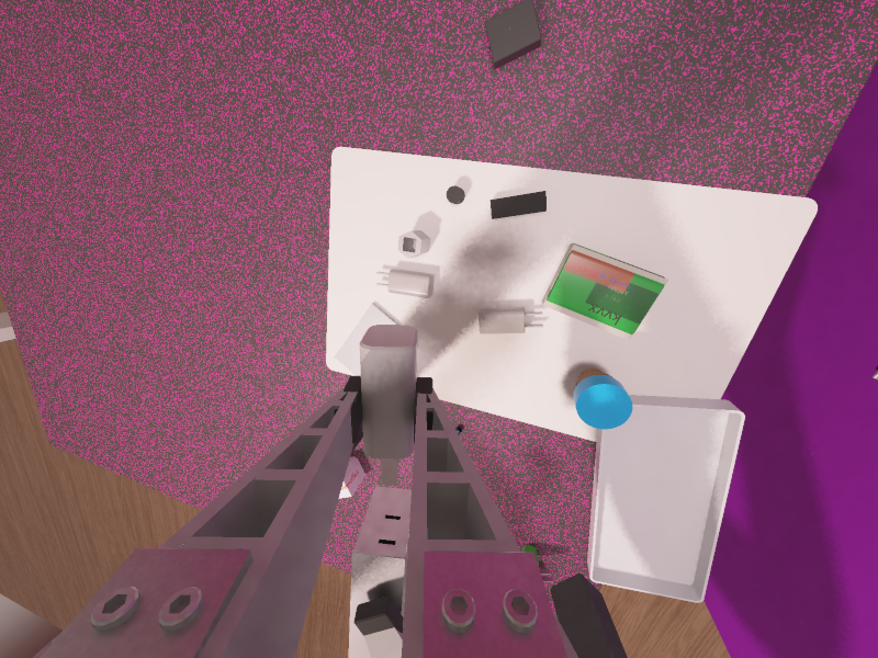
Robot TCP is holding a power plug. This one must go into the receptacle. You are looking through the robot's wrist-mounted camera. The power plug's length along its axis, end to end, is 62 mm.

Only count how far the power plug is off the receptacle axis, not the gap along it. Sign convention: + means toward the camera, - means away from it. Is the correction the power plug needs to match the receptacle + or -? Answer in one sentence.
The correction is +.

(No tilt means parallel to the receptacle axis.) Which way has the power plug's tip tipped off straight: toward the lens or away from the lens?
Away from the lens, by 7°.

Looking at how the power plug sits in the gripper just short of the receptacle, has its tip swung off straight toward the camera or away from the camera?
Its tip has swung 7° away from the camera.

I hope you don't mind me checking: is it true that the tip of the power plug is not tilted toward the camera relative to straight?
Yes

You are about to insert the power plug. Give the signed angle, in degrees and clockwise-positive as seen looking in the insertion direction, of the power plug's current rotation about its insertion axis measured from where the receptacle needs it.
-4°

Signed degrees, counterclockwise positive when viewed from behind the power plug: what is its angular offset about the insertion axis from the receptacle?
+4

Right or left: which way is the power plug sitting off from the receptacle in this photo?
left

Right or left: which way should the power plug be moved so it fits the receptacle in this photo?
right

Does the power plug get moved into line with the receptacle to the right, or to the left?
right

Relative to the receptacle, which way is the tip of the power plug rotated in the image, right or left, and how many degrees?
Right, 3 degrees

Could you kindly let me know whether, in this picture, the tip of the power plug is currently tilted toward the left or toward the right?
The tip is tilted toward the right.
